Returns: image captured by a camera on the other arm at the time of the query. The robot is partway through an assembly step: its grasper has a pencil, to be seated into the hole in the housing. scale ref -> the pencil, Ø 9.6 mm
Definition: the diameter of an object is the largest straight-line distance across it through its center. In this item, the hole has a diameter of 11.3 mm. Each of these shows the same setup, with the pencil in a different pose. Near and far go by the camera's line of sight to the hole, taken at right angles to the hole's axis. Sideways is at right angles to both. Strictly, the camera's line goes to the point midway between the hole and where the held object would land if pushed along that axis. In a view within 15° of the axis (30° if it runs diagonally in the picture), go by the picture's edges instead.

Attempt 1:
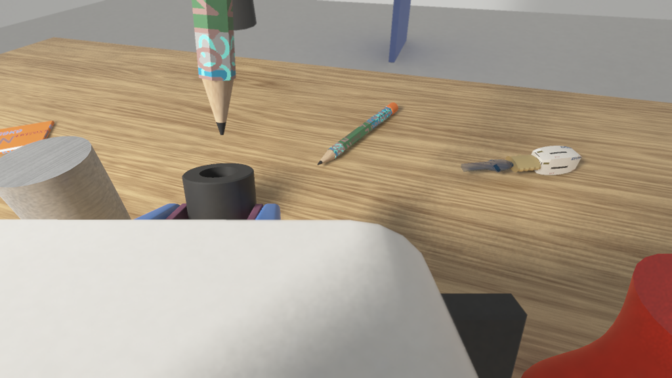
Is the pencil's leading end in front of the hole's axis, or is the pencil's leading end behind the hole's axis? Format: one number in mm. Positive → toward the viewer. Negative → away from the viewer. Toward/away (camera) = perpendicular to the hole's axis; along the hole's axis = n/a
3.0

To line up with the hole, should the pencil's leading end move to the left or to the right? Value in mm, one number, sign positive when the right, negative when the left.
-2.2

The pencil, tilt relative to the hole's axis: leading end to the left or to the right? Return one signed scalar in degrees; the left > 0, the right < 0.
2
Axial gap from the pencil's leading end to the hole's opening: 11.9 mm

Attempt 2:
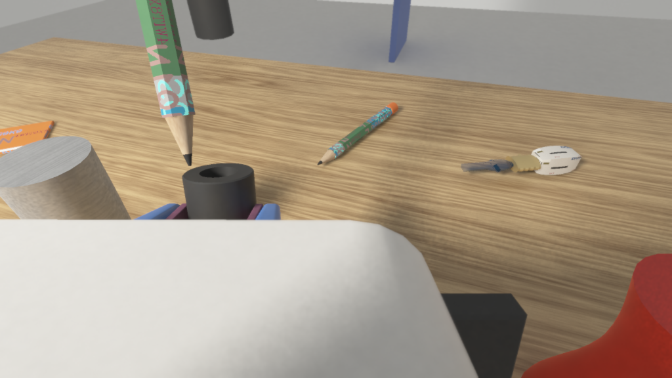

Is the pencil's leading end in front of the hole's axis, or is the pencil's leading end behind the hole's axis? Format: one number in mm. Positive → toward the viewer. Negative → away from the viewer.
-9.4

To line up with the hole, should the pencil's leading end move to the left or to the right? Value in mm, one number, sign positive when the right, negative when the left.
8.1

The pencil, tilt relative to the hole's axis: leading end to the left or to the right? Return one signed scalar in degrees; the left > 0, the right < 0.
-4
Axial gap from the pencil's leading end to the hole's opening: 0.2 mm

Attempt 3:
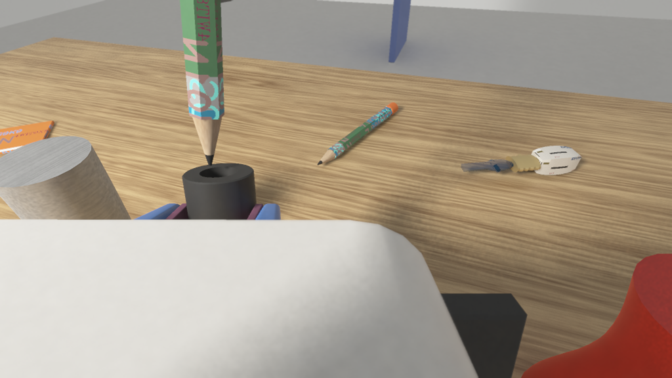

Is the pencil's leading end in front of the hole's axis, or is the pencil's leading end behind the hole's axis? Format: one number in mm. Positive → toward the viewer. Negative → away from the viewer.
-2.2

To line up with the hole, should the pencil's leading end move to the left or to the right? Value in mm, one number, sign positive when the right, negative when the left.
2.3

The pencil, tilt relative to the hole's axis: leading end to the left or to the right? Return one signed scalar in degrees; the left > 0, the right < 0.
4
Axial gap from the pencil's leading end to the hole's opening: 1.8 mm

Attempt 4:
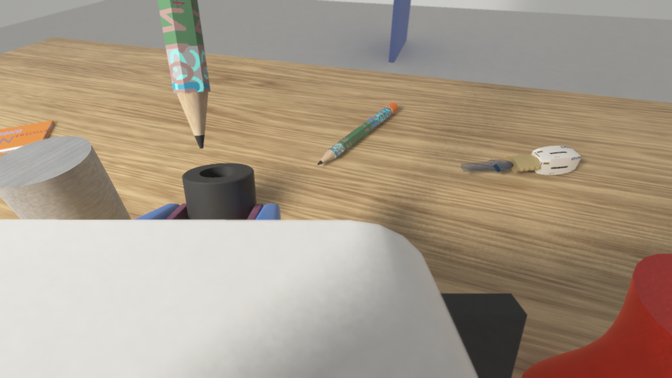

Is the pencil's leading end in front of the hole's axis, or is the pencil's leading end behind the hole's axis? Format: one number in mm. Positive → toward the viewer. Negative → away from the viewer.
1.4

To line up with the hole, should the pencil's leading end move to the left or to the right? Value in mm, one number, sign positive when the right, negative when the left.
4.0

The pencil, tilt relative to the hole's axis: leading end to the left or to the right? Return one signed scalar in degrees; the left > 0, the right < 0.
-1
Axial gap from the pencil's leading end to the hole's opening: 8.0 mm

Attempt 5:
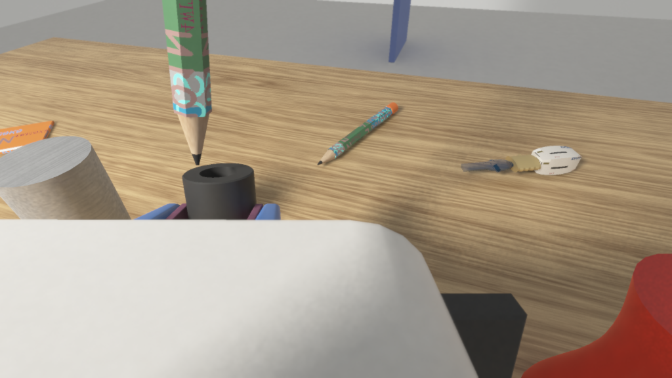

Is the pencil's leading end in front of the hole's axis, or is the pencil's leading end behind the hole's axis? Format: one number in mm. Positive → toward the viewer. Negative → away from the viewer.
1.9

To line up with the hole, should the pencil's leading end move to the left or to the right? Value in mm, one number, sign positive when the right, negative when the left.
5.7

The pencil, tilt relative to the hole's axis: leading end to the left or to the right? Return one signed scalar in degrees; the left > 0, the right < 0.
3
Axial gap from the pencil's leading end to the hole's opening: 3.4 mm

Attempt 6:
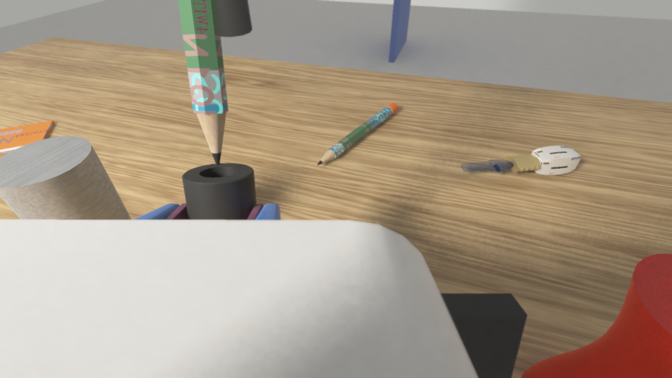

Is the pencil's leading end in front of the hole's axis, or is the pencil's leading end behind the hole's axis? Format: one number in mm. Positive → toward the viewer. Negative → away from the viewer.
0.0

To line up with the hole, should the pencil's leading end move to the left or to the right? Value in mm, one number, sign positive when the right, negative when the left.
0.0

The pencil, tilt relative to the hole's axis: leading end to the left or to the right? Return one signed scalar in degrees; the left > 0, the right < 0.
0
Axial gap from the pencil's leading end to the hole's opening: 2.3 mm

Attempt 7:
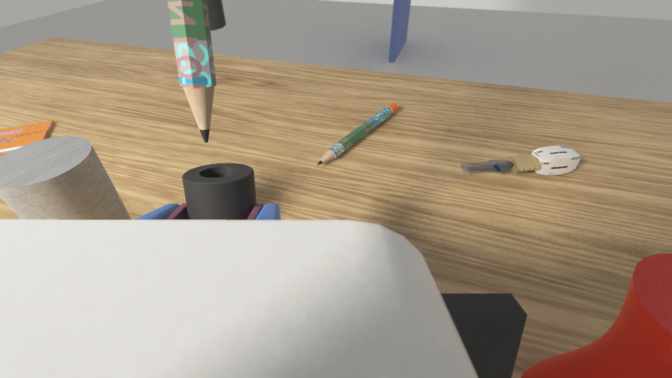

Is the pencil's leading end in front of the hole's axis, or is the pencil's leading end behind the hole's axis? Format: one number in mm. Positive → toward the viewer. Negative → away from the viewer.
0.8

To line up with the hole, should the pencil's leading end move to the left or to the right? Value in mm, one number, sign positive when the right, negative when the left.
2.4

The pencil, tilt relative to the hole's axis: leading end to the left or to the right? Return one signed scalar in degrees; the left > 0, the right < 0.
0
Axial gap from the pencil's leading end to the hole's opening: 9.6 mm

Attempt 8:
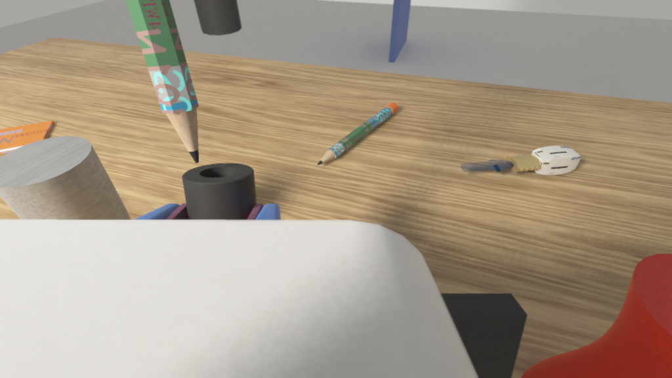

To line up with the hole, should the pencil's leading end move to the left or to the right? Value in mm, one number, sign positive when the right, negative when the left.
5.7

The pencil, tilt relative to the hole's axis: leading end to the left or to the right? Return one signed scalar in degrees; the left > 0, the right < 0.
-8
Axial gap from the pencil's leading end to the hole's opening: 3.5 mm
